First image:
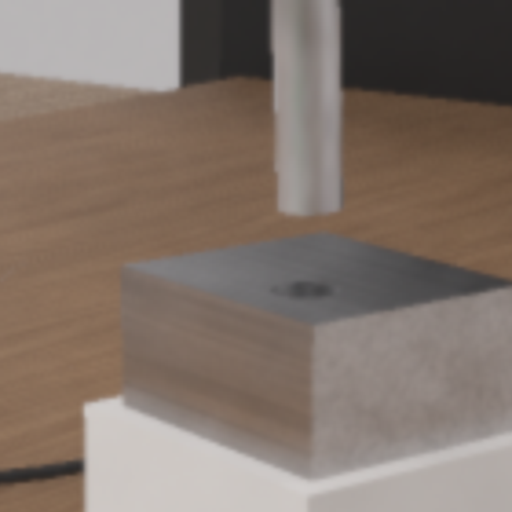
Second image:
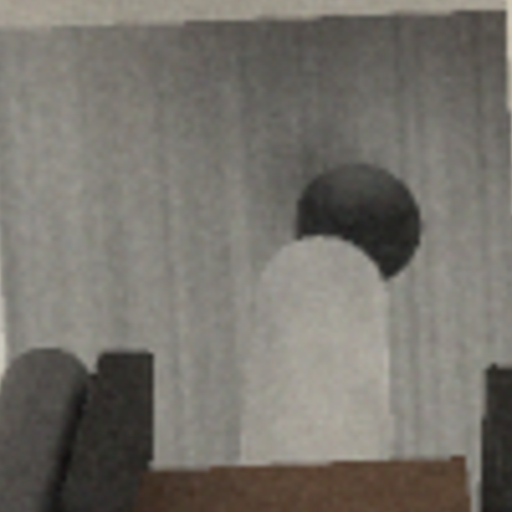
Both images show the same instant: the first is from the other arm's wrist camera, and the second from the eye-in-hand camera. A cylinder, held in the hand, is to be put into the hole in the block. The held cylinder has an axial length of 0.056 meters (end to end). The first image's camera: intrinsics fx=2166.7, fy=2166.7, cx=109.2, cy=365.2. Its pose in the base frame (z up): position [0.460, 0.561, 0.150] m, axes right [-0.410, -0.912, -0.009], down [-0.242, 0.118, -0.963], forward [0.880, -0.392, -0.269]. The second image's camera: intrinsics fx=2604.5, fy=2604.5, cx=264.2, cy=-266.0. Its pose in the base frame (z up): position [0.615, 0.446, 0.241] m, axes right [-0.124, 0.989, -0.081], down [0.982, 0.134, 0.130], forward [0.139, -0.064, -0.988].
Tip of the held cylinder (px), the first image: x=310, y=207
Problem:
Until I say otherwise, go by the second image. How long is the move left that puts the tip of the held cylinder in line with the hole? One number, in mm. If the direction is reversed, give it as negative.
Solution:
-1.4
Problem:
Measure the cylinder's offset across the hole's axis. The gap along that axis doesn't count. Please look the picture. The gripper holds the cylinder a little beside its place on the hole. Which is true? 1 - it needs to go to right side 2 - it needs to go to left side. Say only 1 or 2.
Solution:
1
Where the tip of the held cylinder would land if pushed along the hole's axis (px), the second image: x=330, y=247
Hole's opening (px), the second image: x=357, y=225
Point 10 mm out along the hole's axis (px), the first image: x=306, y=201
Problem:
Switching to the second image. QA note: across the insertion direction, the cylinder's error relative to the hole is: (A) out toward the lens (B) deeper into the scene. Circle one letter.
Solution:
B
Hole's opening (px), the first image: x=305, y=290
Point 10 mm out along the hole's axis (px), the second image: x=348, y=282
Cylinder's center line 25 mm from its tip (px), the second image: x=314, y=488
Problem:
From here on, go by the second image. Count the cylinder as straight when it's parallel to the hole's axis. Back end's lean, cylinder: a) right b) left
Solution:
a
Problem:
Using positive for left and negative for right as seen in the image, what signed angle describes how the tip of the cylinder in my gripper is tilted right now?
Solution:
2.8°
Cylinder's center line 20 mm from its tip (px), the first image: x=306, y=26
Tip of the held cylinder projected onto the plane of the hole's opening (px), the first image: x=309, y=285
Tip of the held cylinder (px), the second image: x=321, y=299
